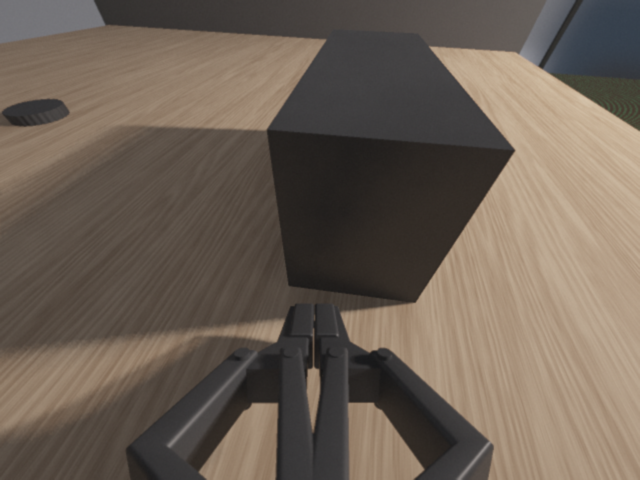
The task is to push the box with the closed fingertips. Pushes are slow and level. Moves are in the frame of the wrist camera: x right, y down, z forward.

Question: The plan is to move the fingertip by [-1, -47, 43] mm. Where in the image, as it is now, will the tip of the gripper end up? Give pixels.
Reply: [313, 224]

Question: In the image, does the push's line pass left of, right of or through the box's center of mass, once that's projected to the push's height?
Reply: Left of it

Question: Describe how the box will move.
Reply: It slides, and turns clockwise by about 5° (seen from above).

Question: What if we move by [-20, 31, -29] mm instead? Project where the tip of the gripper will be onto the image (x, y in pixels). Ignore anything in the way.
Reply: [253, 433]

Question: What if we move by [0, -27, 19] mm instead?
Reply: [314, 258]
